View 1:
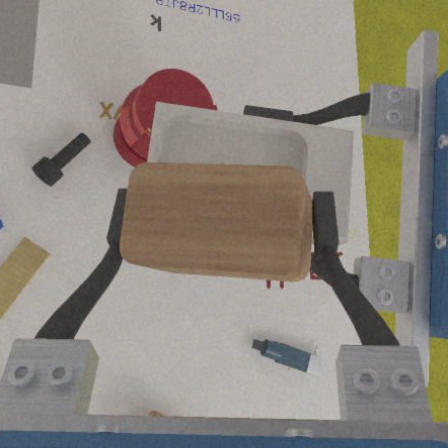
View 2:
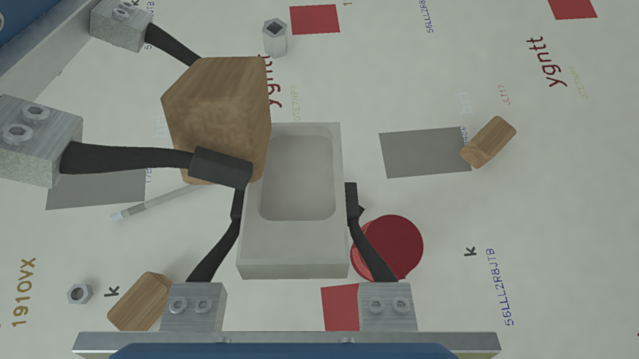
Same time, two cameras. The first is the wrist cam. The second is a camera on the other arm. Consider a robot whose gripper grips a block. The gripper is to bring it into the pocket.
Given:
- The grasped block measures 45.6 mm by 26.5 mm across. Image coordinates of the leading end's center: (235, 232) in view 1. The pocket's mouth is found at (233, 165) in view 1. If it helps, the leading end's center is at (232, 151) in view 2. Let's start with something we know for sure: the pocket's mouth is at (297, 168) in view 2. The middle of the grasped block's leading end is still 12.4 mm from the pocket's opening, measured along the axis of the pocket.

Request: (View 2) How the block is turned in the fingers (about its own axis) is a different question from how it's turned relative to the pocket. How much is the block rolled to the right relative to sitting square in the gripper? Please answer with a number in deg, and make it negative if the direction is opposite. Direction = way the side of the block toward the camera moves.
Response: -4
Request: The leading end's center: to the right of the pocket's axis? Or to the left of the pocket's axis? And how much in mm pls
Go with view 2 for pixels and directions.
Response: left, 23.7 mm
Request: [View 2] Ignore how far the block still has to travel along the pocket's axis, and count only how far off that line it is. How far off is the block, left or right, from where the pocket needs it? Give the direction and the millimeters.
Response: 23.7 mm left
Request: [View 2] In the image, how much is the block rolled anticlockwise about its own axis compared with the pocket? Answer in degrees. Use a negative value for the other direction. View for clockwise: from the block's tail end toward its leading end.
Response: 1
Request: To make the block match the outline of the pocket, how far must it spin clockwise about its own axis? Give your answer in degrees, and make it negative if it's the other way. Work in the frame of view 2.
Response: 1
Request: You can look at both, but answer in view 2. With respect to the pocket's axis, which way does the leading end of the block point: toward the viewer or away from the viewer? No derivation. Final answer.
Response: toward
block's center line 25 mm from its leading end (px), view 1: (213, 218)
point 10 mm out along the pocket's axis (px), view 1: (237, 157)
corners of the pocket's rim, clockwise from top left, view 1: (165, 111), (309, 132), (302, 219), (152, 200)
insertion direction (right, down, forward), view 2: [0.00, 0.58, 0.81]
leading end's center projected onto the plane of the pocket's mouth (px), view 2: (238, 171)
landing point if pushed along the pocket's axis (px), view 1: (230, 237)
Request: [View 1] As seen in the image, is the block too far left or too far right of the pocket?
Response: Too far left
